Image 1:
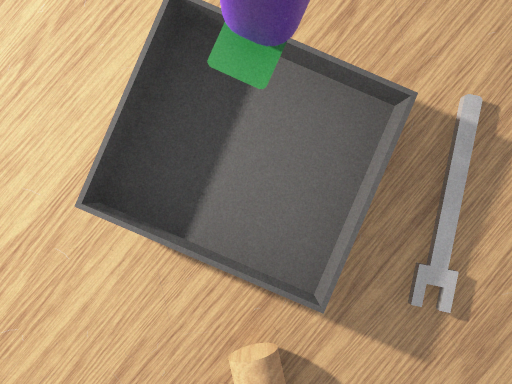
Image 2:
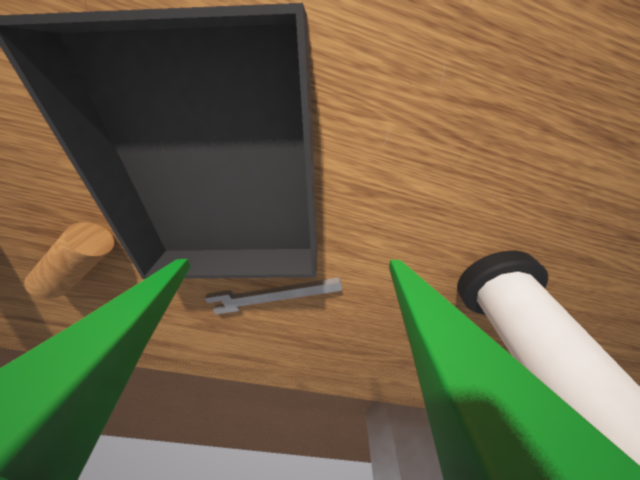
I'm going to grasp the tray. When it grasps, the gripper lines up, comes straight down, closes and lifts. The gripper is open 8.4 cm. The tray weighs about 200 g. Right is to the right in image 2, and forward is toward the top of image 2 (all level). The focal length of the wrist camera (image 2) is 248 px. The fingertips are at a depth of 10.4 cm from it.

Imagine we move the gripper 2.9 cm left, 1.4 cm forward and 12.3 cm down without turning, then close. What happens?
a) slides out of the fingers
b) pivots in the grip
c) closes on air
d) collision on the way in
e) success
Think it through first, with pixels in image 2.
Open fingertips: (216, 147) and (322, 146)
Their height above the table: 1.8 cm
Way in: clear.
The fingers overlap it by 2.5 cm from their tips.
Width at the pads: 0.4 cm
Once gripped, the pads press on it head-on.
Weight: about 200 g
Center of mass: (212, 170), 8.7 cm horizontally from the middle of where it's gripped
The pads can hold that.
Answer: e
